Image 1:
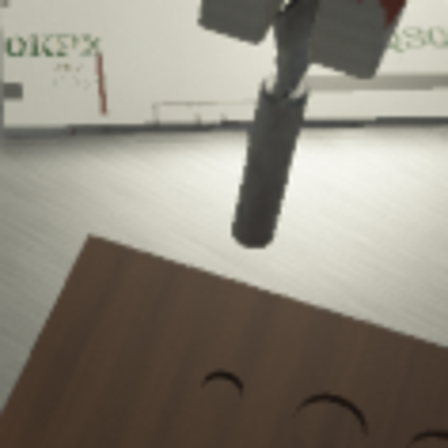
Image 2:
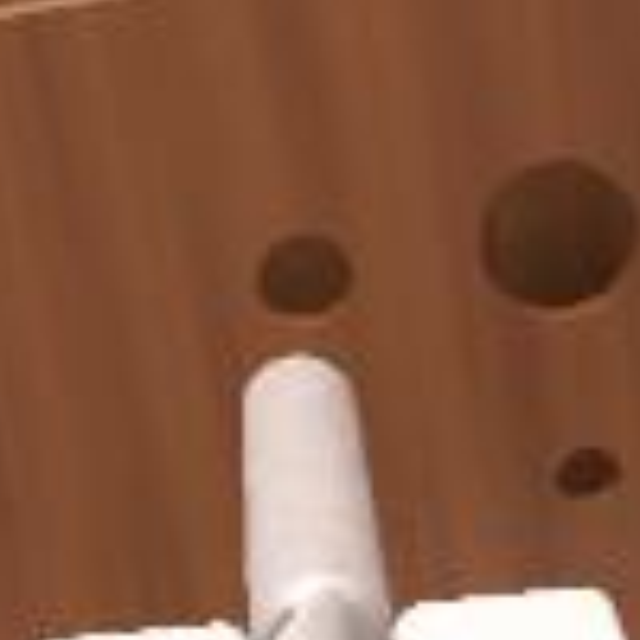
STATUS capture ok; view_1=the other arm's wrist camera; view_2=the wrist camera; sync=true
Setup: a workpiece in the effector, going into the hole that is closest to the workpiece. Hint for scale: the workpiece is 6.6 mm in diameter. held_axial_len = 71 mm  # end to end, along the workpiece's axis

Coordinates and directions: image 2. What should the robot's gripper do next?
Move the workpiece 1.4 mm right and 3.9 mm to the far side. Then slide it straight in.
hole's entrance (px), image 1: (222, 388)
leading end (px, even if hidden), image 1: (252, 235)
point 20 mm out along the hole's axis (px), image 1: (237, 323)
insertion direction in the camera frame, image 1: [-0.01, 0.59, 0.81]
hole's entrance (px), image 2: (305, 280)
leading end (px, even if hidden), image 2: (298, 406)
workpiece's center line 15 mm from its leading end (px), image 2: (309, 505)
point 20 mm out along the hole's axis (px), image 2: (317, 367)
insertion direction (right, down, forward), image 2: [0.04, -0.40, 0.92]
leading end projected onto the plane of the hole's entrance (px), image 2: (280, 232)
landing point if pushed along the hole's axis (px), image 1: (222, 368)
